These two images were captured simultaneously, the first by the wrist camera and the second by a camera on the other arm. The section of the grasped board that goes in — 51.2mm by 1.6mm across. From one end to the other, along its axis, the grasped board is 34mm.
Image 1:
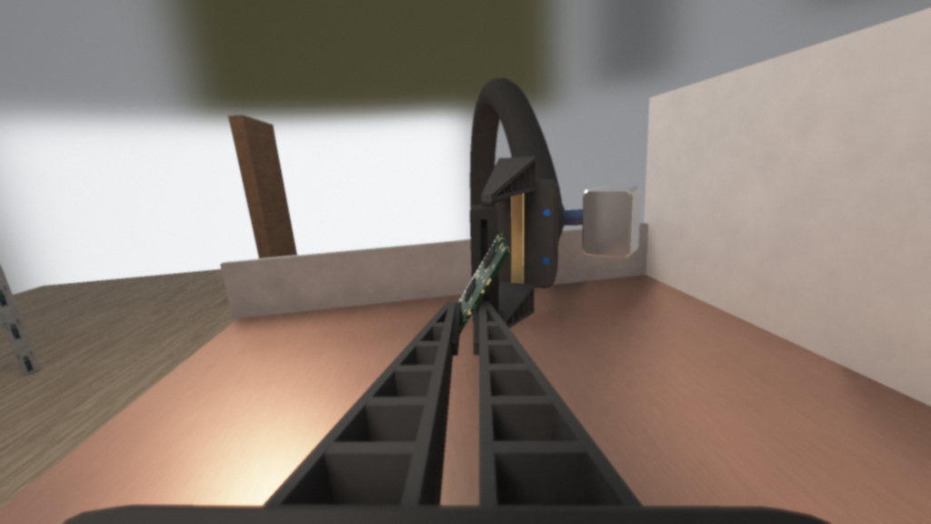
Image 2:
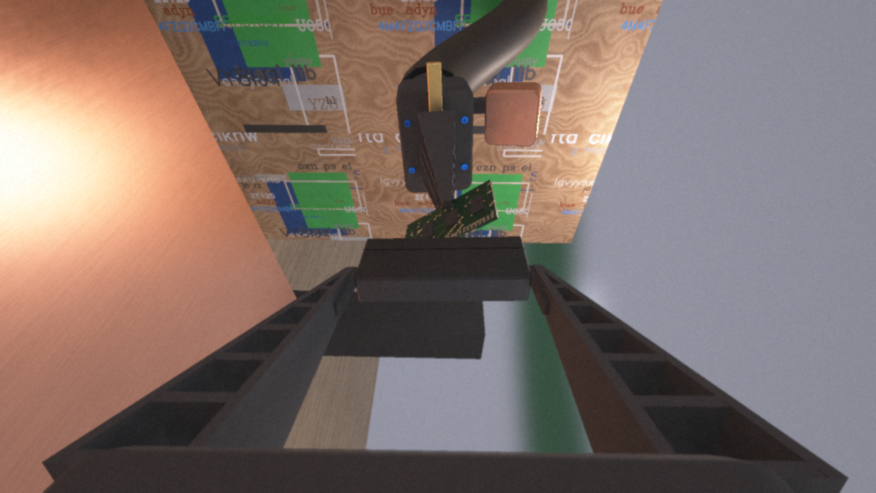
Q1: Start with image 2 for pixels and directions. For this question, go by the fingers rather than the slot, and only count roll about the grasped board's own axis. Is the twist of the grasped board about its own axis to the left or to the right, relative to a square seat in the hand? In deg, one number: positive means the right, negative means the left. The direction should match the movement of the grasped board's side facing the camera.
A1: -31

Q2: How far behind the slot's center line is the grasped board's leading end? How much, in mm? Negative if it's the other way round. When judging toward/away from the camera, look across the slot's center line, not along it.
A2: 6.4

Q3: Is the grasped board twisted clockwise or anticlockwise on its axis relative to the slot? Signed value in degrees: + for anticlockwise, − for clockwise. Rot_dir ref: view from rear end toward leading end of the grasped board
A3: -31

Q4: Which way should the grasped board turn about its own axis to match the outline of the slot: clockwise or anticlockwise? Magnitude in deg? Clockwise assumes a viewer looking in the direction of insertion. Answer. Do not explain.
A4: anticlockwise, 31 degrees

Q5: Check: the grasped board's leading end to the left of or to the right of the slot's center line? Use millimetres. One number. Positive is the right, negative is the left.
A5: 1.1

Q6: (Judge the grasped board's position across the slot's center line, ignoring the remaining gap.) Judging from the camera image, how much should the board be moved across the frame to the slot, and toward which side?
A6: 1.1 mm toward the left
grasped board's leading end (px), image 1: (469, 286)
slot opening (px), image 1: (485, 279)
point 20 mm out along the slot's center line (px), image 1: (485, 293)
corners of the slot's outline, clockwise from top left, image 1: (480, 220), (486, 220), (489, 333), (483, 333)
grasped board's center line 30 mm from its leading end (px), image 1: (467, 313)
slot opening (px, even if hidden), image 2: (443, 249)
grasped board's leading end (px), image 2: (446, 243)
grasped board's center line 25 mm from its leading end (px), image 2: (447, 213)
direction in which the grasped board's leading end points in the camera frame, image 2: [-0.03, 0.61, -0.79]
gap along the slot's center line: 12.3 mm
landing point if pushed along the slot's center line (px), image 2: (446, 261)
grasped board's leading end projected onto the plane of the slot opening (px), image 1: (470, 277)

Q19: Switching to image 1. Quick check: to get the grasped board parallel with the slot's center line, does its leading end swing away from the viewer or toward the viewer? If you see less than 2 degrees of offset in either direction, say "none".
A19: none
